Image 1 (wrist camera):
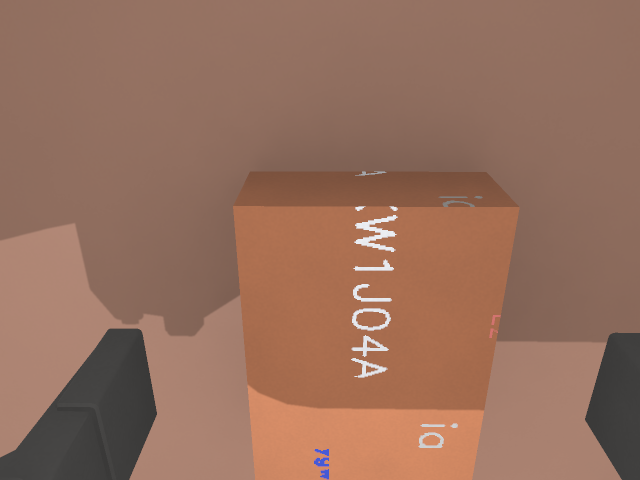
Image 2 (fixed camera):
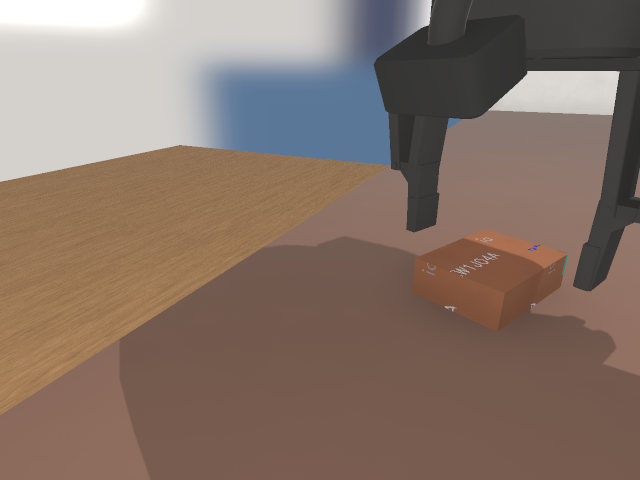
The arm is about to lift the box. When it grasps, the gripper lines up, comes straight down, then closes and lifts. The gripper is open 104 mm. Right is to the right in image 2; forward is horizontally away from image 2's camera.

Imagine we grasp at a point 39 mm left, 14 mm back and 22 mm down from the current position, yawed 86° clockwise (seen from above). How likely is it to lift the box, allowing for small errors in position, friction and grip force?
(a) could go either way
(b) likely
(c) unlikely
c
